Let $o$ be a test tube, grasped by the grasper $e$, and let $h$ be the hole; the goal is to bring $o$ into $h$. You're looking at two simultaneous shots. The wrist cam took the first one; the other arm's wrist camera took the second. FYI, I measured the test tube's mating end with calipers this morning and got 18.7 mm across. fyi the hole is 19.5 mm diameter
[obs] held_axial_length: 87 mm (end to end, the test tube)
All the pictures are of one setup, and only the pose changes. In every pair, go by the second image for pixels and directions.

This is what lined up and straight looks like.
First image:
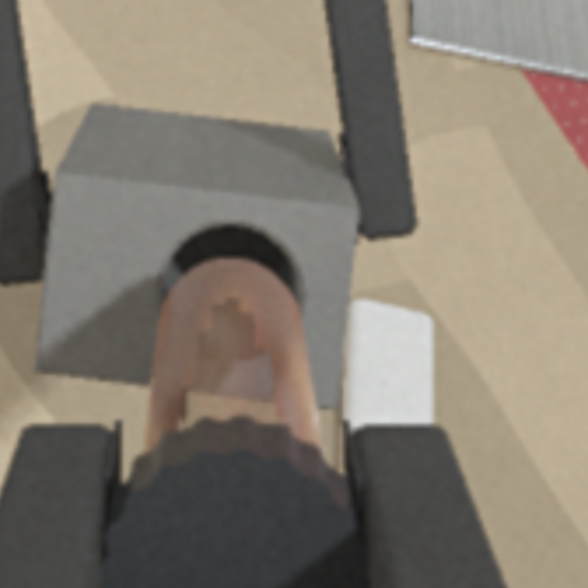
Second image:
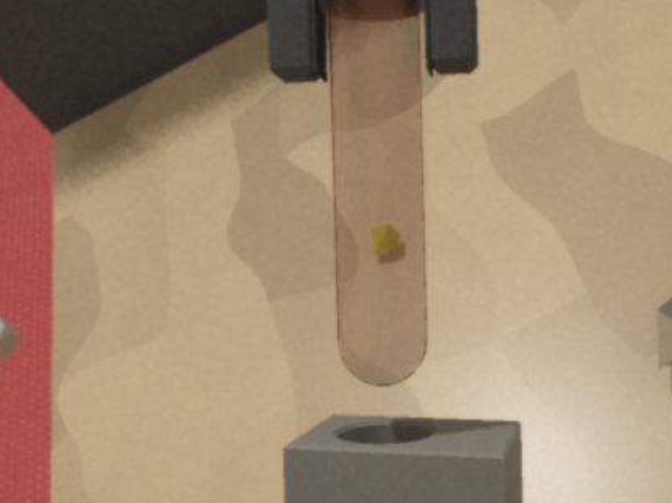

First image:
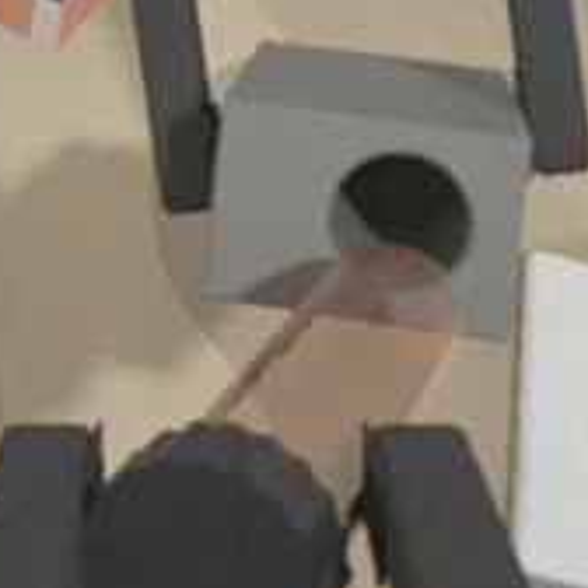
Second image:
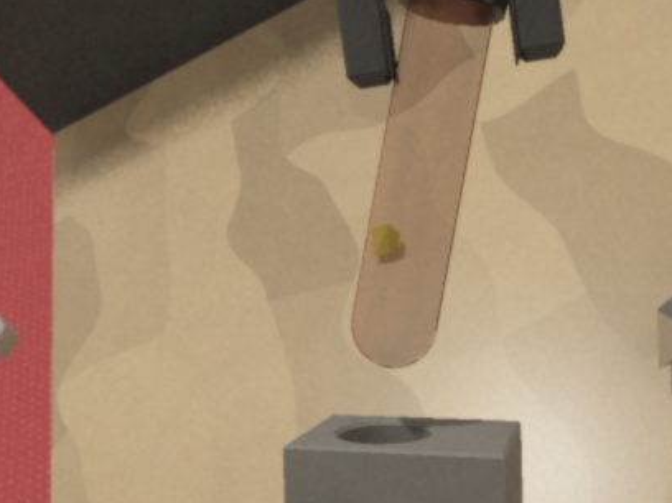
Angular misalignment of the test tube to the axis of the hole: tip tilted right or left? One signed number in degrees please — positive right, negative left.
-12

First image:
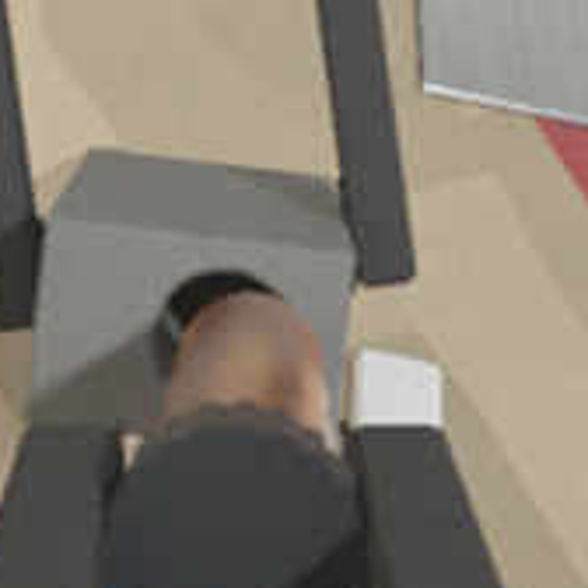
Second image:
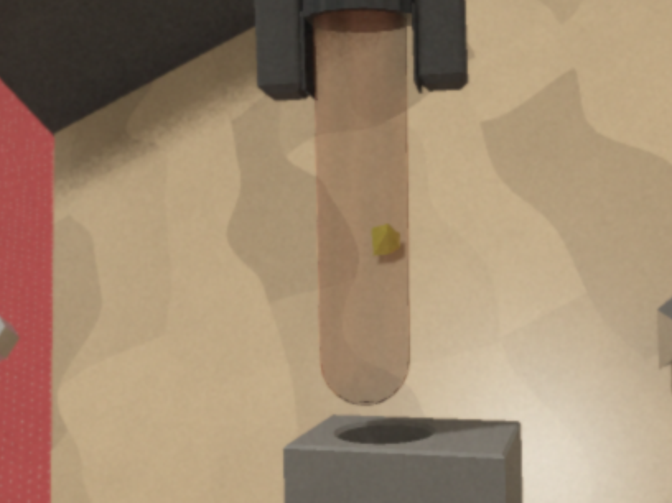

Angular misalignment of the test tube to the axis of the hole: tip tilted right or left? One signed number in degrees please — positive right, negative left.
-1

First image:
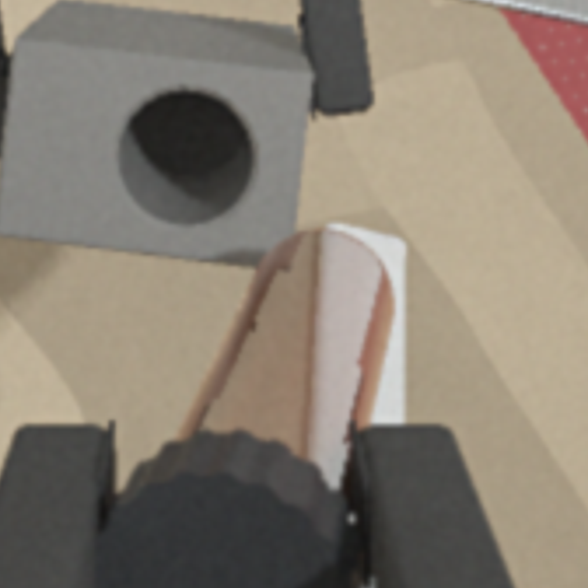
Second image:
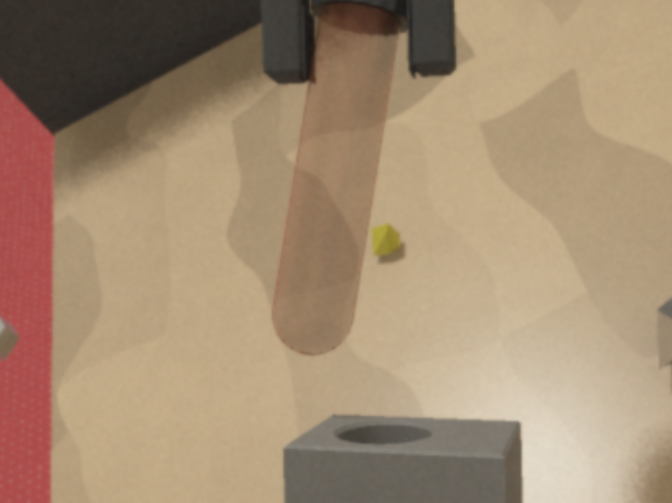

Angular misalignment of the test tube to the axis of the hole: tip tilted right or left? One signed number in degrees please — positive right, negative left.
-11
